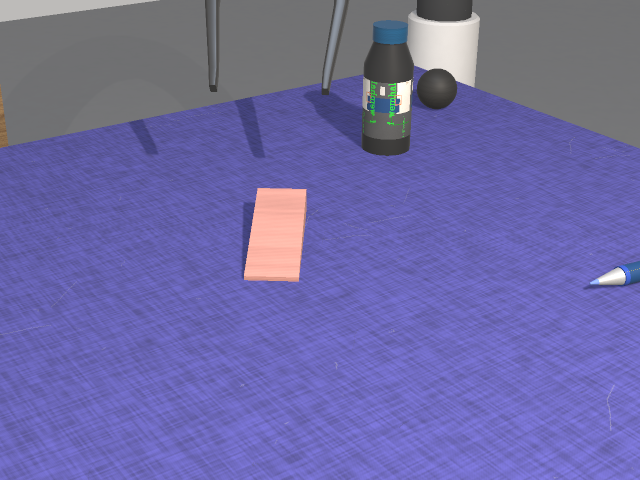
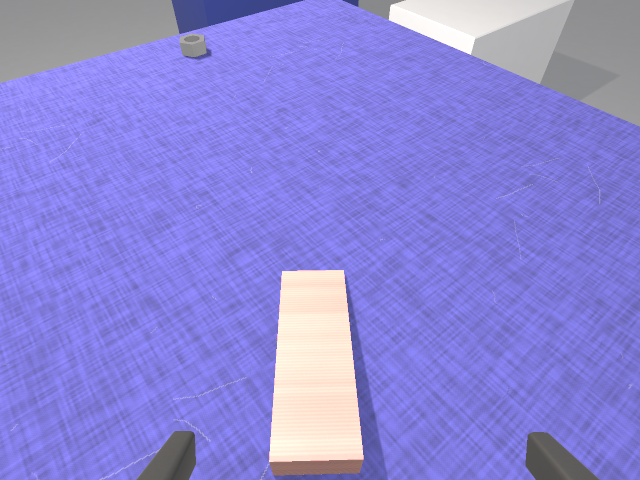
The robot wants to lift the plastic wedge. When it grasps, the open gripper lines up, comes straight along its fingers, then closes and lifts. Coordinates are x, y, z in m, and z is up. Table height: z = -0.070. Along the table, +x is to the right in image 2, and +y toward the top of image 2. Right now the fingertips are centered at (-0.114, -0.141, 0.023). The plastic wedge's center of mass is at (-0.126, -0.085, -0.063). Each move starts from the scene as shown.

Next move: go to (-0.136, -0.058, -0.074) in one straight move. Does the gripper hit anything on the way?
Yes

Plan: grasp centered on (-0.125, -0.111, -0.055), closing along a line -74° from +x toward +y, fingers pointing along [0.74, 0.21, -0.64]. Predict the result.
A finger hits the plastic wedge on the way in.

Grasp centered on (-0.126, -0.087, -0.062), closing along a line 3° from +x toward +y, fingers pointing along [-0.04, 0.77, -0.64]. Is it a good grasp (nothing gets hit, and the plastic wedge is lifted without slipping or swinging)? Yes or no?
Yes

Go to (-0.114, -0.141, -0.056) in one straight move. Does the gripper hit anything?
No

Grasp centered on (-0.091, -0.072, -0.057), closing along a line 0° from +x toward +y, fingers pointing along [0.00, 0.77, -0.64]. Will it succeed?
No.

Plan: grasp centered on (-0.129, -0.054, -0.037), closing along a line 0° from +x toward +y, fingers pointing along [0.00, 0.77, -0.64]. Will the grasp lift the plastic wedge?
No

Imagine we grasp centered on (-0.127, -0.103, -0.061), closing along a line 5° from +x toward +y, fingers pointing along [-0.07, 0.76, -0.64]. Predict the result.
It's held firmly, and lifts cleanly.

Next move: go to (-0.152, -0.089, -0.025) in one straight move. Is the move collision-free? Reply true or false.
true

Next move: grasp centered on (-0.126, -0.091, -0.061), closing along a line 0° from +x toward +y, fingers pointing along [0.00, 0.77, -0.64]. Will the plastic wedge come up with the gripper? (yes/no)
yes

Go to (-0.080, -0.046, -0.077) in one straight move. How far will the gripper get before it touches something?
About 0.111 m

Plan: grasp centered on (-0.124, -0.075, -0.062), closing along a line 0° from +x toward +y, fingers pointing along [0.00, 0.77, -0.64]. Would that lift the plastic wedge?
Yes

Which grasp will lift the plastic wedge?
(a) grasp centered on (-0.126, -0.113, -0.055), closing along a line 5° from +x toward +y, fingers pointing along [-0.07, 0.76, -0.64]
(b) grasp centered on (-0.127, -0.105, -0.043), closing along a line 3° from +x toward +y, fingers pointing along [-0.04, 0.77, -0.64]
(a)
